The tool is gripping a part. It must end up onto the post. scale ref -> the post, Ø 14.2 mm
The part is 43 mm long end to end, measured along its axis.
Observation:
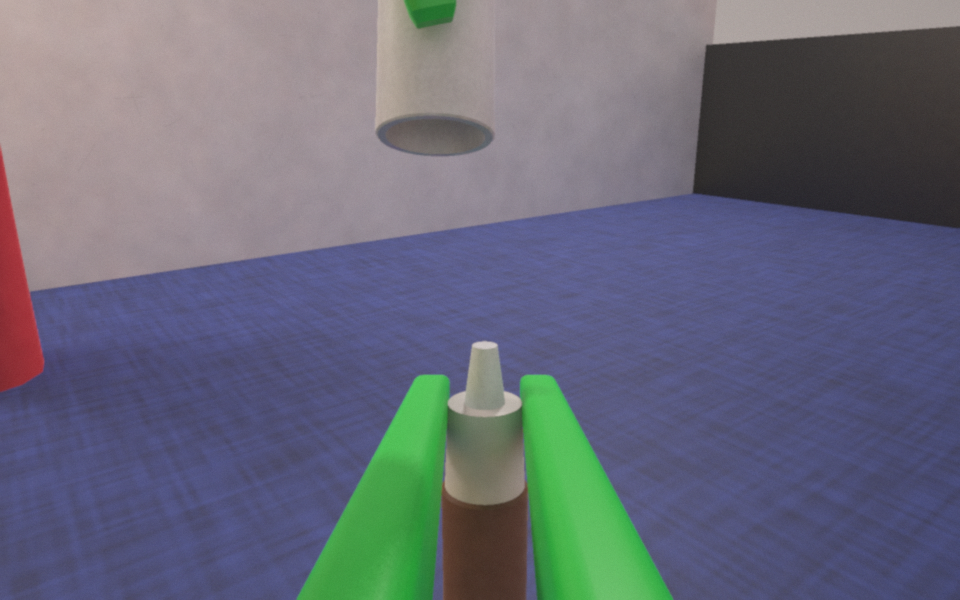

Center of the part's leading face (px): x=435, y=137
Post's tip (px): x=484, y=345
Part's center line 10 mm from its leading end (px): x=436, y=76
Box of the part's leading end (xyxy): [375, 114, 494, 157]
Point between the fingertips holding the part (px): x=431, y=40
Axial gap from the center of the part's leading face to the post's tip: 34 mm
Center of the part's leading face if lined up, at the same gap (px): x=484, y=138
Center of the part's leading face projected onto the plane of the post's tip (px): x=438, y=349
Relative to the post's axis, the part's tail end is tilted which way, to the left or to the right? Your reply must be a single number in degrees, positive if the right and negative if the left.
0.8
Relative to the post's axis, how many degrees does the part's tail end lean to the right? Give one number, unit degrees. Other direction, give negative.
0.8
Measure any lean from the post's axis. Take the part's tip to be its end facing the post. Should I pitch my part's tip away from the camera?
Yes.
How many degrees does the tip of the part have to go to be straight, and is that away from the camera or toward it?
18.6°, away from the camera
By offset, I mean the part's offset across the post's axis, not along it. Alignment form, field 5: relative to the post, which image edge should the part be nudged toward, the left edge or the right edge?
Right edge
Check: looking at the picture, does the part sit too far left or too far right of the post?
Too far left
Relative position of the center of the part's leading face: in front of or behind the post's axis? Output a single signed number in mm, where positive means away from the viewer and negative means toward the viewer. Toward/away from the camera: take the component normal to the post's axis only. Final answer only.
-2
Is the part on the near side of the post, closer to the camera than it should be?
Yes
